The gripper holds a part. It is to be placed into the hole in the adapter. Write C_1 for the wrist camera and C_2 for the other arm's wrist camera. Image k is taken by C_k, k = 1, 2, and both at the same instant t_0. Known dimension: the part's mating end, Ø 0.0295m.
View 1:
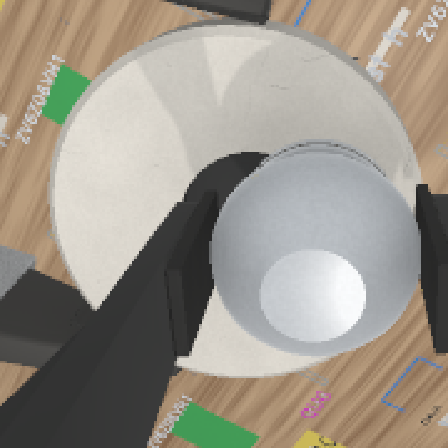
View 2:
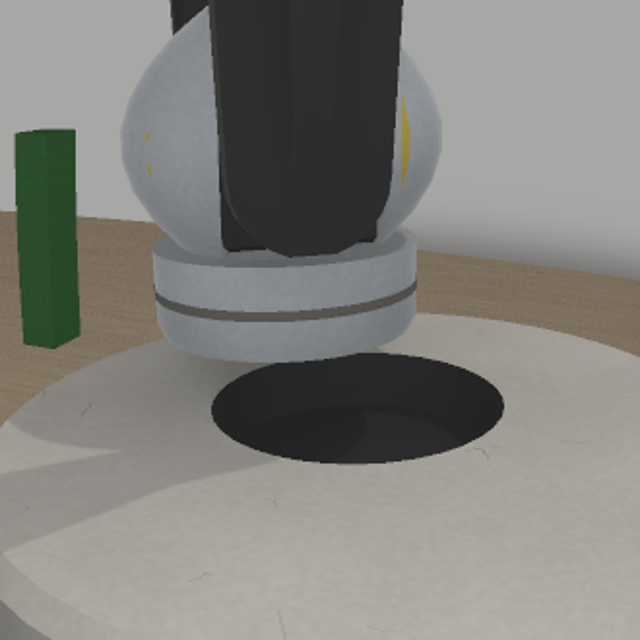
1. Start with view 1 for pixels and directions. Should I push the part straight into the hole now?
Not yet. Shift the part 12.2 mm to the left and 7.2 mm further from the camera. Then slide it straight in.
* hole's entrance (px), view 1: (253, 223)
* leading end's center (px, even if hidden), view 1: (319, 210)
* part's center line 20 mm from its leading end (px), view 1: (316, 253)
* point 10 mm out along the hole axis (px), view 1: (247, 243)
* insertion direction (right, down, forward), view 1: [0.13, -0.18, 0.97]
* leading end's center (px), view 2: (287, 322)
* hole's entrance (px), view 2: (357, 399)
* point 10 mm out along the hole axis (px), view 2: (356, 306)
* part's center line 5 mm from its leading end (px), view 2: (285, 279)
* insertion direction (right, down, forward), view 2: [0.00, 0.93, 0.36]
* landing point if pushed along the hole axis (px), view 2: (288, 363)
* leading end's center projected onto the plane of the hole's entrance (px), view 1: (319, 201)
